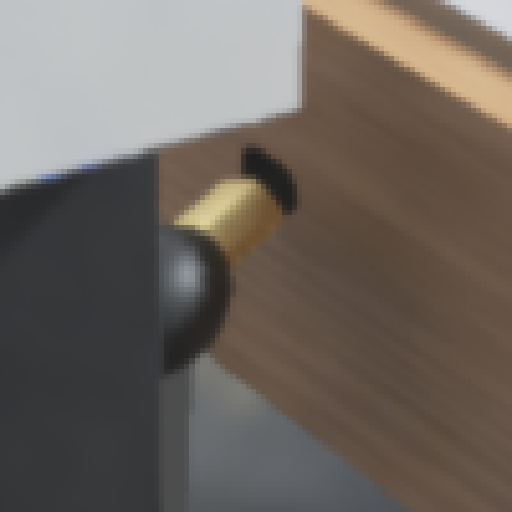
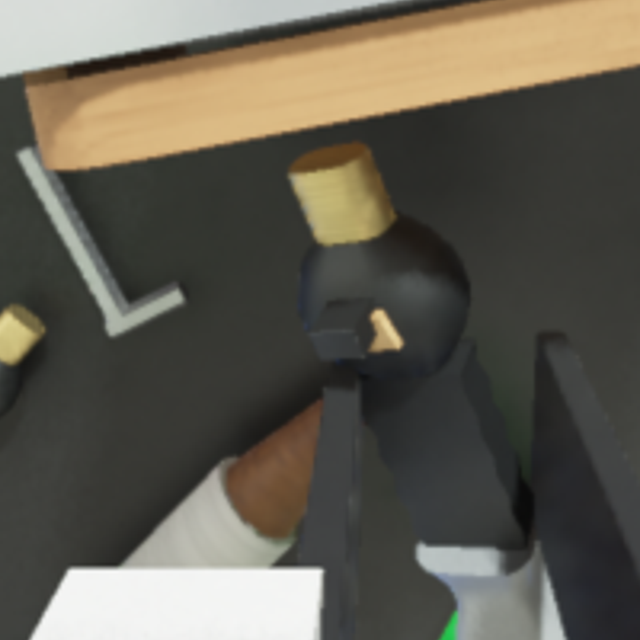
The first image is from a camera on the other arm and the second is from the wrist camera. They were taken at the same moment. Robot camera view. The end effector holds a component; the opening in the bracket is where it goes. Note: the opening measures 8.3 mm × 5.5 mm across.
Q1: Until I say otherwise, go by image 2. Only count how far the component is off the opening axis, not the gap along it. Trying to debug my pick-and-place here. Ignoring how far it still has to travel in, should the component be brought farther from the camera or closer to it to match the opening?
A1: Farther
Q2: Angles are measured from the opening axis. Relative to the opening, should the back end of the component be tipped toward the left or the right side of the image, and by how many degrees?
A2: Toward the left side, 11 degrees
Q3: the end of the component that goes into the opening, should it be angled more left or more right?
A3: right
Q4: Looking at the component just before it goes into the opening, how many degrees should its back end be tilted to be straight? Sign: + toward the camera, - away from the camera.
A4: +12°
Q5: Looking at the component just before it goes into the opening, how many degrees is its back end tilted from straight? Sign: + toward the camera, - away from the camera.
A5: -12°
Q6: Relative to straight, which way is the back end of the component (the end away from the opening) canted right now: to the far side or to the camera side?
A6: Far side
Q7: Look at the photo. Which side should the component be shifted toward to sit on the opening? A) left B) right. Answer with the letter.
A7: A
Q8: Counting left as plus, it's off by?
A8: -3.5 mm
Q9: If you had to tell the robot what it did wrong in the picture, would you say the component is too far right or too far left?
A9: I'd say it's too far right.
